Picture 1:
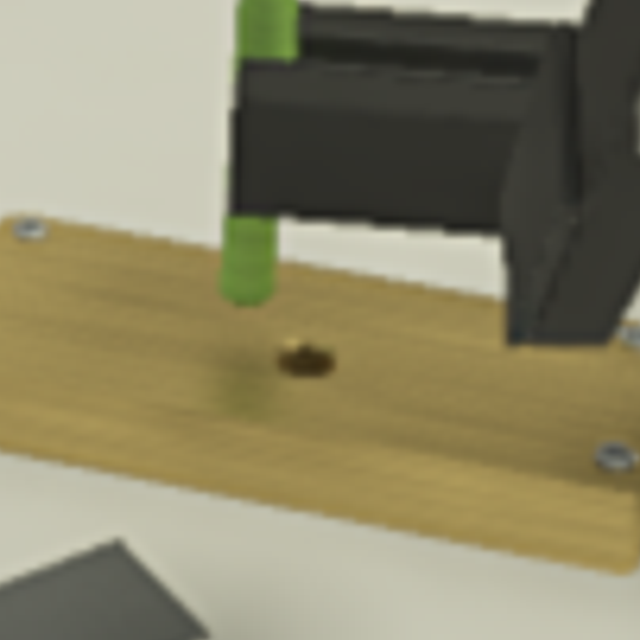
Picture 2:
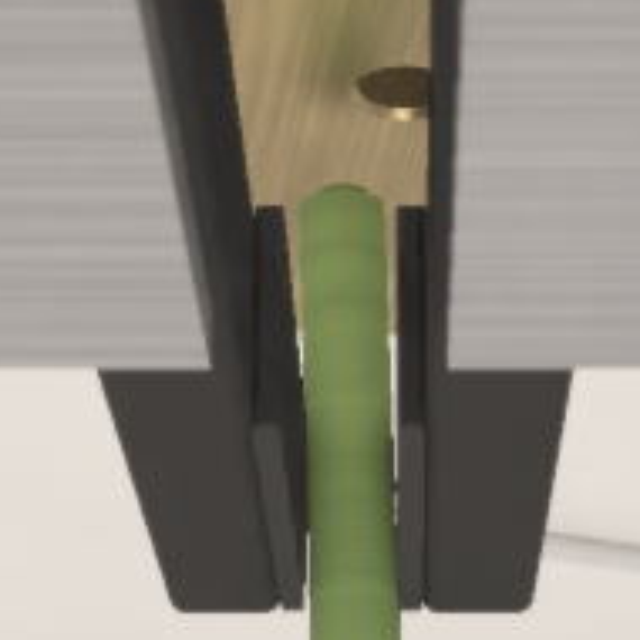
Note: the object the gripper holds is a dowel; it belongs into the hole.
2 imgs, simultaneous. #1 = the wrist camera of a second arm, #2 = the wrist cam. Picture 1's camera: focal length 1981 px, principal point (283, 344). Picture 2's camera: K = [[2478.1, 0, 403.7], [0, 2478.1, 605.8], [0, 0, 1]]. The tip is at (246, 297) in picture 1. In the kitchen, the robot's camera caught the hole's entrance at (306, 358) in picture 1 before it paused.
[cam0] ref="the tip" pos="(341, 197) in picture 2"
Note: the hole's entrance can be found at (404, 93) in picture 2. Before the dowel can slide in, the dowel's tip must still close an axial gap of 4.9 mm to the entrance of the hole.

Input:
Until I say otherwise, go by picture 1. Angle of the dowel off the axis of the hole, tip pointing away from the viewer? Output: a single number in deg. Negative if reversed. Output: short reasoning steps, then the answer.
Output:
If it were straight, the dowel would be seen about 58° from end-on
It's seen about 56° from end-on
Its rear end leans 58 - 56 = 2° toward the viewer, so its tip points away from the viewer
Answer: 2

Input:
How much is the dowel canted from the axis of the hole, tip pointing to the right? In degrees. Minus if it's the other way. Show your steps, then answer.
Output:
Tip at (246, 297)
30 mm back along its center line: (261, 82)
If it were straight, that would be at (257, 79)
The difference has a component of 3.7 px to the right
At about 8.49 px/mm, that's 3.7 / 8.49 = 0.4 mm
Its rear end leans asin(0.4 / 30) = 1° that way, so its tip points to the left
Answer: -1

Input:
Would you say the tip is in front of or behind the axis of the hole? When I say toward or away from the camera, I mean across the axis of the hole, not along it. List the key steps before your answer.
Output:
Picture 1: tip at (246, 297), hole at (306, 358)
Picture 2: tip at (341, 197), hole at (404, 93)
Let g be the gap along the axis, d the offset away from picture 1's camera, and s the offset to the right in picture 1
s ≈ -8.0 mm
In picture 1 it looks 7.1 mm out along the axis: 0.83 g + 0.55 d + 0.01 s = 7.1
In picture 2 it looks -5.3 mm across the axis (right is positive): -1.0 d - 0.05 s = -5.3
Solving: g = 4.9 mm, d = 5.7 mm
Answer: Behind

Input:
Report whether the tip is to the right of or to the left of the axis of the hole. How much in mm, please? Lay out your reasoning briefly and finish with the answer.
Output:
Tip at (246, 297), hole at (306, 358)
Gap along the axis ≈ 4.9 mm
Pushed straight in, it lands at (244, 329)
Its miss has a component of 63.4 px to the left
Scale that way ≈ 7.91 px/mm
Offset = 63.4 / 7.91 = 8.0 mm
Answer: Left, 8.0 mm
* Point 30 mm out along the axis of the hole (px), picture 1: (322, 143)
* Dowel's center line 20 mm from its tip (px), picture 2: (348, 424)
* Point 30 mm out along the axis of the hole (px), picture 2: (408, 449)
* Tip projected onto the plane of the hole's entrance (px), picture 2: (341, 143)

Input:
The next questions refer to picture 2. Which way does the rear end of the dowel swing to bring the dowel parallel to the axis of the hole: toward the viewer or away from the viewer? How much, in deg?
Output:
Away, 1 deg
